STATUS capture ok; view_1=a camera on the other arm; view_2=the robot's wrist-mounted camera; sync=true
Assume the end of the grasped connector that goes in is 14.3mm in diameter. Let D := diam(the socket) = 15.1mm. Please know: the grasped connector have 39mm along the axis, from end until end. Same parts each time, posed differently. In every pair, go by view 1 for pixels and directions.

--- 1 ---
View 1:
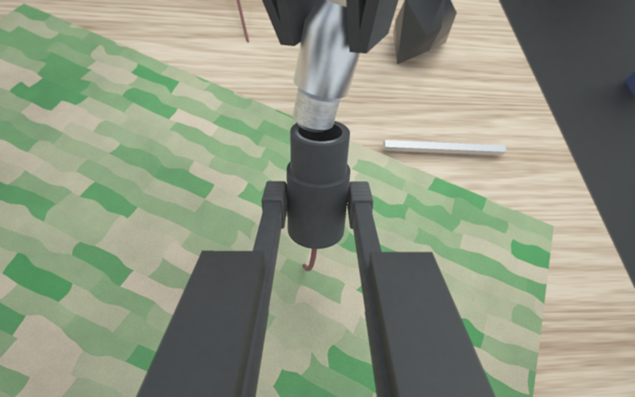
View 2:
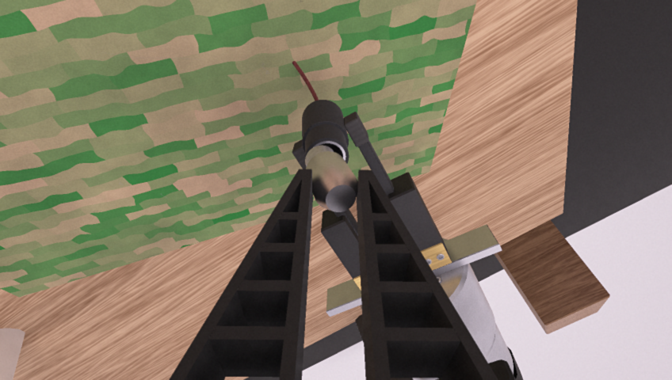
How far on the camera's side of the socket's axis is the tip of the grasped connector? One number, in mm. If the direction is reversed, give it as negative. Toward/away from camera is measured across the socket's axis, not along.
-2
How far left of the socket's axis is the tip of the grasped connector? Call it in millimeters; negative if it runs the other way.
3
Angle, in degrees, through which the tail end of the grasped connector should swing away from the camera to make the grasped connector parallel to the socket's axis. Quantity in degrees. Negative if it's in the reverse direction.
0
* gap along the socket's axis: 1 mm

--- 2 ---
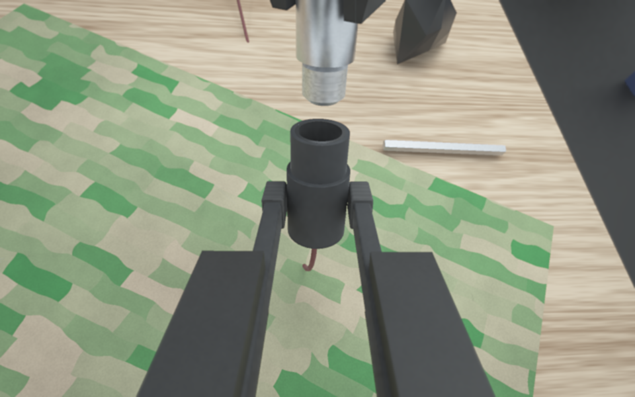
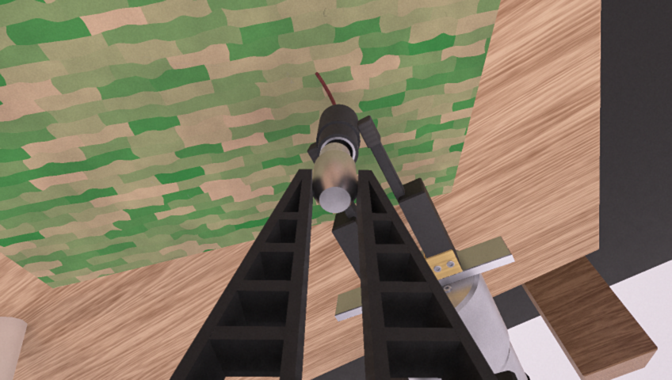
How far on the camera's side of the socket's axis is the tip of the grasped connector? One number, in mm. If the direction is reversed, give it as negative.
-4
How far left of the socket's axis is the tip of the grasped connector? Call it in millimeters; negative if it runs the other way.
-1
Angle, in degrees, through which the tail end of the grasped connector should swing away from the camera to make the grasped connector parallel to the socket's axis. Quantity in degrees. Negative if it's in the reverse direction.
3
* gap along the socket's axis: 10 mm
